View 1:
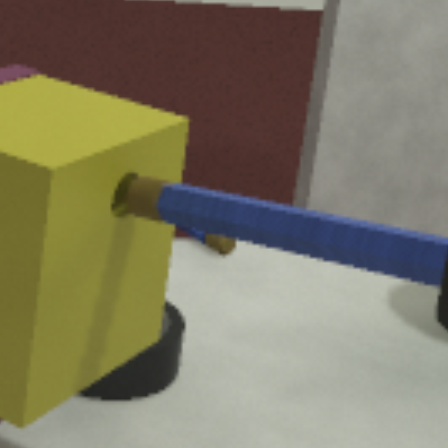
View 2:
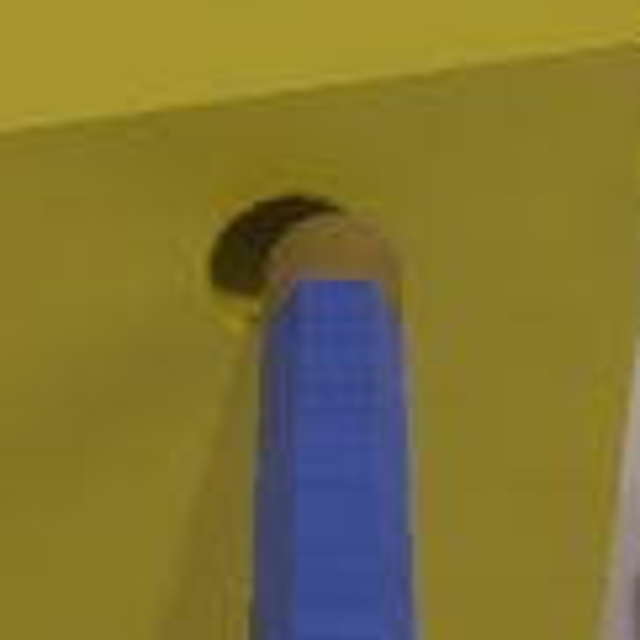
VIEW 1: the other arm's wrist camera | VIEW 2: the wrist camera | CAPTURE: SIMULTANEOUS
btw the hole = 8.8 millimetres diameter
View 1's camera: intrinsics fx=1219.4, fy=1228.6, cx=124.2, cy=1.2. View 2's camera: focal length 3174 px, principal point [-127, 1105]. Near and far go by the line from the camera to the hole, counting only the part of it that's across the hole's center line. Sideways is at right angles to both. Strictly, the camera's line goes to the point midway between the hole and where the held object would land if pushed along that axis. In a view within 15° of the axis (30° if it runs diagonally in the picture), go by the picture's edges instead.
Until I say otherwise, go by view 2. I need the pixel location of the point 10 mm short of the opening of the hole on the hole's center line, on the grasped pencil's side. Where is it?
[322, 365]

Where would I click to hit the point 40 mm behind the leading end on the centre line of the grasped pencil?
[331, 608]

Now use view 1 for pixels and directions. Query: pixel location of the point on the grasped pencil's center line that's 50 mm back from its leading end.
[349, 241]

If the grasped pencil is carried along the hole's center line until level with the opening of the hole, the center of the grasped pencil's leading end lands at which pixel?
[133, 193]

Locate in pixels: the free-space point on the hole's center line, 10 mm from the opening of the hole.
[169, 211]

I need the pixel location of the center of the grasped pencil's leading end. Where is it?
[137, 195]

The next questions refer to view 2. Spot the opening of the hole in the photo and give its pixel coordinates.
[283, 267]

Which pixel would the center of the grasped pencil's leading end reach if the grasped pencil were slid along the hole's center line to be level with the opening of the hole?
[328, 262]

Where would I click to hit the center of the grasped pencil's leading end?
[332, 272]

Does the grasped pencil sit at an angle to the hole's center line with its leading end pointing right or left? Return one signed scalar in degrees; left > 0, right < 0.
-9

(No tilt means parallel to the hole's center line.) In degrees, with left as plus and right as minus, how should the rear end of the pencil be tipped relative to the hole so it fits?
-9°

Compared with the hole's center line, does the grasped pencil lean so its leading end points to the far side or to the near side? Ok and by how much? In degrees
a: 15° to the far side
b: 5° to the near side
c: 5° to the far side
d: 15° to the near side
a

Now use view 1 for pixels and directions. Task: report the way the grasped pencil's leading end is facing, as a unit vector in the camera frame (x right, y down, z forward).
[-0.70, -0.04, 0.71]

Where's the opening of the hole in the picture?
[125, 196]

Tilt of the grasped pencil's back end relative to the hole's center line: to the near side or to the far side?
near side

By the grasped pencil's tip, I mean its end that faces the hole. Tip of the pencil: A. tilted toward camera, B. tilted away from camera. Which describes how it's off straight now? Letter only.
B

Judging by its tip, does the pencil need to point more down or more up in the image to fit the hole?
up

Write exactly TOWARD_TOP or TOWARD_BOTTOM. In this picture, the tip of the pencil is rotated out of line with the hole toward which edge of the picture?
TOWARD_BOTTOM
